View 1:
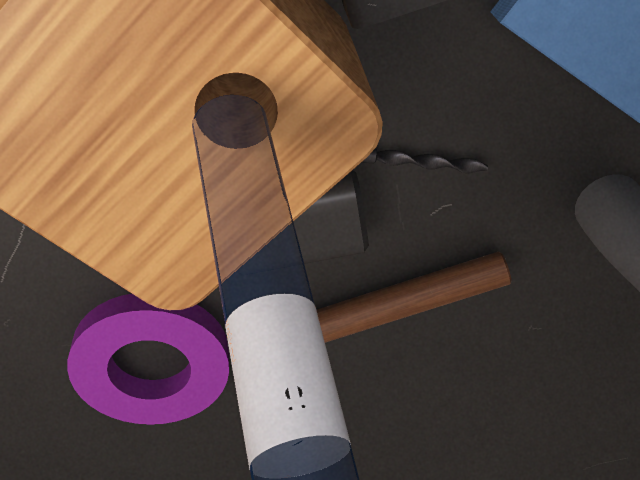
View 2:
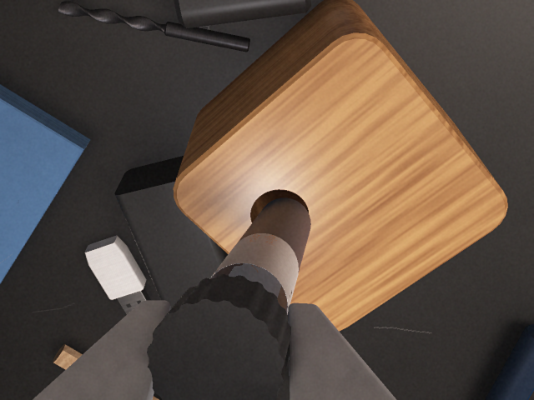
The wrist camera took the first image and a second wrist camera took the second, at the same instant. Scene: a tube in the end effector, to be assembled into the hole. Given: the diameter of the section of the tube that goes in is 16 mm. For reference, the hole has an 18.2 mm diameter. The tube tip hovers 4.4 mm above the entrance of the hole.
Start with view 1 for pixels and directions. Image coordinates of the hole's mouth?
[236, 111]
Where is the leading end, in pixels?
[229, 120]
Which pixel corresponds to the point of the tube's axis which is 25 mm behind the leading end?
[247, 209]
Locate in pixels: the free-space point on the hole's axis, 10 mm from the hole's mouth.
[236, 132]
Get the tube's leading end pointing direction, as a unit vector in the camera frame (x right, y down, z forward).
[-0.22, -0.79, 0.58]
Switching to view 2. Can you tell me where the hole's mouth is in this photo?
[279, 215]
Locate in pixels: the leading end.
[284, 223]
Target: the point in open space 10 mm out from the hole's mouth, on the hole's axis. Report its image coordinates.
[279, 232]
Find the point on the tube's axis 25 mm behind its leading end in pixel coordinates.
[275, 242]
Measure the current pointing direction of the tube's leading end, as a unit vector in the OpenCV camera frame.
[0.13, -0.16, 0.98]
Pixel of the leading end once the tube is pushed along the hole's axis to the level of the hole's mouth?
[284, 216]
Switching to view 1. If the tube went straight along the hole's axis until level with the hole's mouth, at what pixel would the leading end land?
[229, 111]
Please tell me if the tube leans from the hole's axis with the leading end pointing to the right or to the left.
Left
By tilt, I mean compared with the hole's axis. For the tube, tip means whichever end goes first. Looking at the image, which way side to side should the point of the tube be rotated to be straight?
Right
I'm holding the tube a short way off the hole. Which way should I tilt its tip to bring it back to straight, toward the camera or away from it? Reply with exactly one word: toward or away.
away
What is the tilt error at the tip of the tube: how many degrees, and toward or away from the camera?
18° toward the camera
